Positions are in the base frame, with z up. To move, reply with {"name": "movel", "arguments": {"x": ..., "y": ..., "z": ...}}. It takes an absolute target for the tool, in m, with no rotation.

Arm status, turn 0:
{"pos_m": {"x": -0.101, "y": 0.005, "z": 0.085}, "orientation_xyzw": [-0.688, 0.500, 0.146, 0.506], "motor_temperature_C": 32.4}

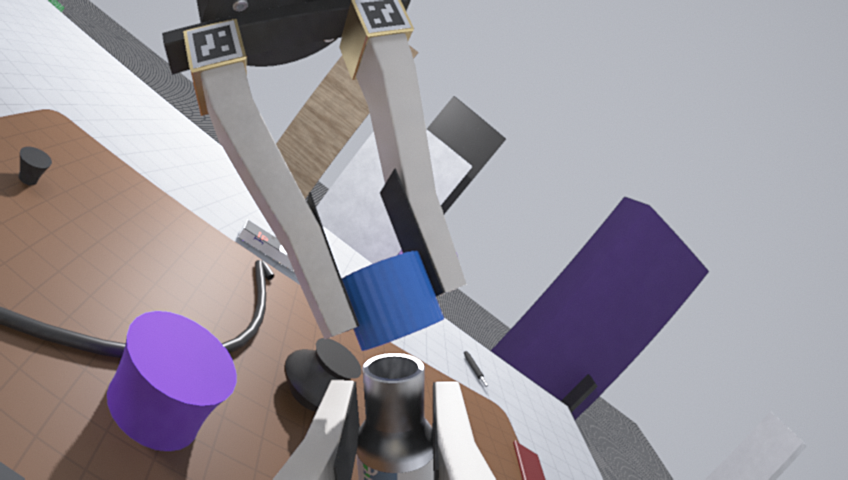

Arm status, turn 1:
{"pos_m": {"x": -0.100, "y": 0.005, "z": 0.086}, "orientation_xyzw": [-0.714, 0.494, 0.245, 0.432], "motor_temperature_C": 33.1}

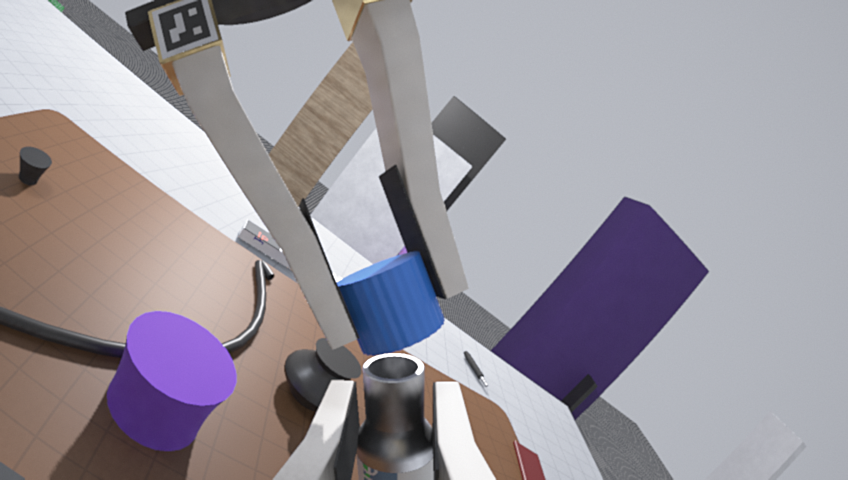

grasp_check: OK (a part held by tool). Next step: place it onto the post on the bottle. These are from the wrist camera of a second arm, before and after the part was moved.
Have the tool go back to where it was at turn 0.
{"name": "movel", "arguments": {"x": -0.101, "y": 0.005, "z": 0.085}}
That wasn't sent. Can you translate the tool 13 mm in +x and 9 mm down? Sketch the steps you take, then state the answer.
Now at {"x": -0.100, "y": 0.005, "z": 0.086}
Move by {"x": 0.013, "y": 0.000, "z": -0.009}
x: -0.100 + 0.013 = -0.087
y: 0.005 + 0.000 = 0.005
z: 0.086 - 0.009 = 0.077
=> {"name": "movel", "arguments": {"x": -0.087, "y": 0.005, "z": 0.077}}
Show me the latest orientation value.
[-0.714, 0.494, 0.245, 0.432]
